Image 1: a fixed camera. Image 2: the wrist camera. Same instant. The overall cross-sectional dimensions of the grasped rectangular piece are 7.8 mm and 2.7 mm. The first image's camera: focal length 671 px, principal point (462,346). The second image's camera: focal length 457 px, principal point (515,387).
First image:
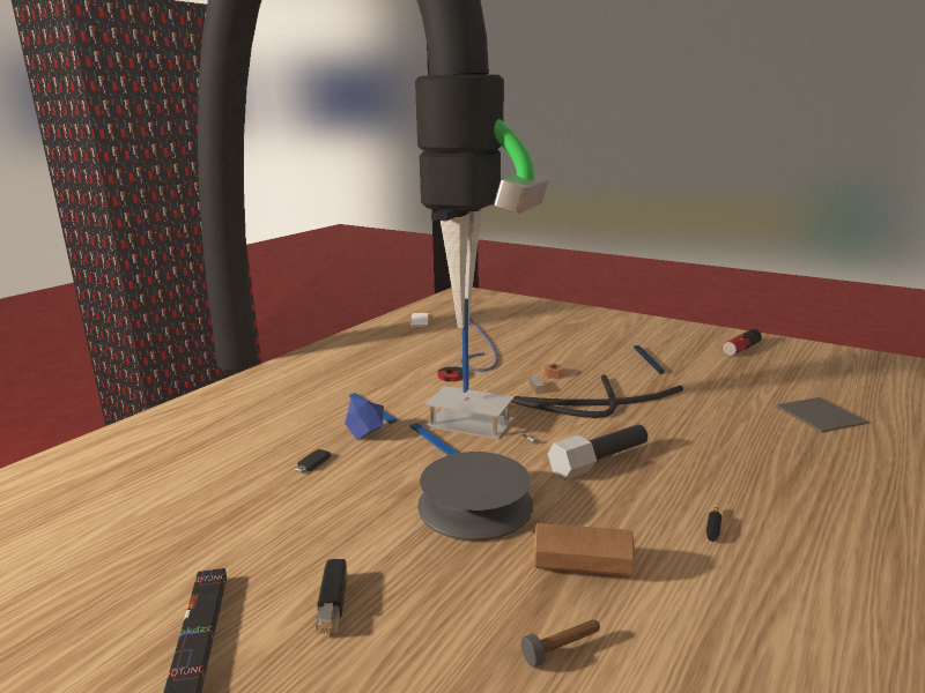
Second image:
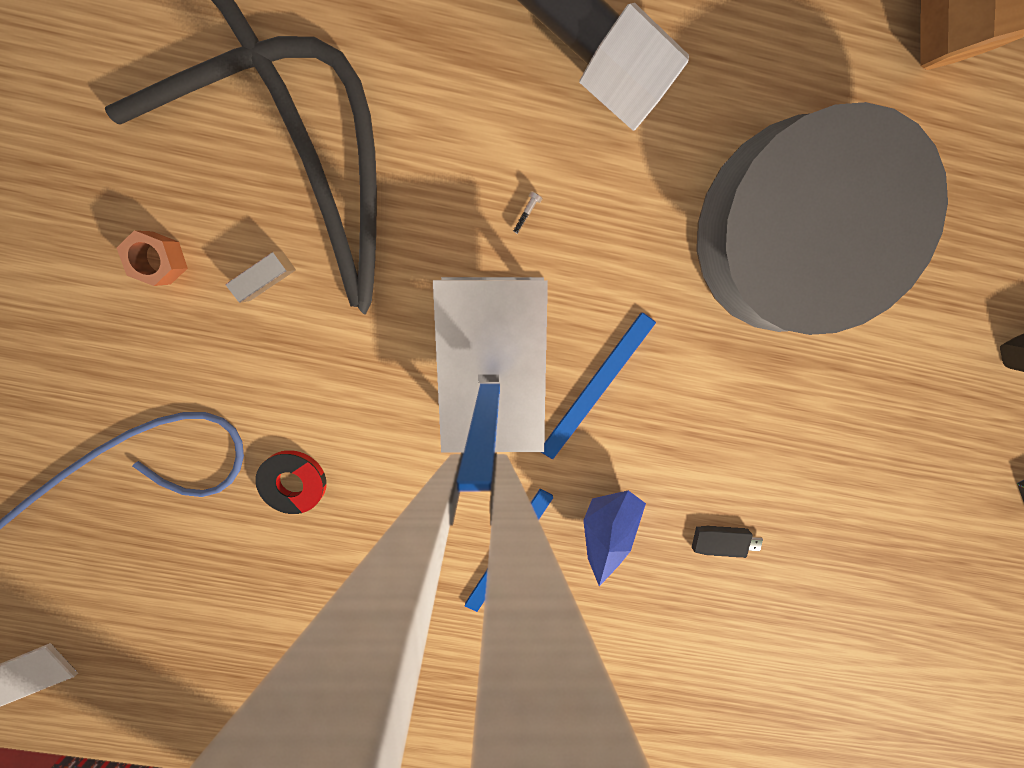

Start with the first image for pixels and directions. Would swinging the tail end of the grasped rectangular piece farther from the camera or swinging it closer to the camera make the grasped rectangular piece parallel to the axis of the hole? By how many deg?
0°

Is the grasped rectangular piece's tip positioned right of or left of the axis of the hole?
Left

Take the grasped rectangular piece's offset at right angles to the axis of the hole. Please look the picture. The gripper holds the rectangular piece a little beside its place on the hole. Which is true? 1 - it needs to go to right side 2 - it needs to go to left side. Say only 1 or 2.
1
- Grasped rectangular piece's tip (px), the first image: (466,391)
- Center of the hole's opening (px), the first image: (467,399)
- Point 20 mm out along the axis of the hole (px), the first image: (466,379)
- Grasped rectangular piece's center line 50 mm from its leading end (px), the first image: (465,341)
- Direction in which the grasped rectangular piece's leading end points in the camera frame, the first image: [0.02, 0.94, 0.34]
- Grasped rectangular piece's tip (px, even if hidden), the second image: (490,386)
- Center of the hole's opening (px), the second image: (488,378)
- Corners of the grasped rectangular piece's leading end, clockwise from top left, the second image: (481,384), (498,384), (498,388), (481,388)
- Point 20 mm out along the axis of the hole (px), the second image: (485,393)
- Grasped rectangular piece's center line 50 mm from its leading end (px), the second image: (482,434)
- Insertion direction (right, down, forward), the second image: [-0.01, -0.28, 0.96]
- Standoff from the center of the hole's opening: 9 mm
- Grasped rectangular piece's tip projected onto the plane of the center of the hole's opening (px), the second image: (491,380)
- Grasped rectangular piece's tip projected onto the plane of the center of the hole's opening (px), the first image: (466,399)
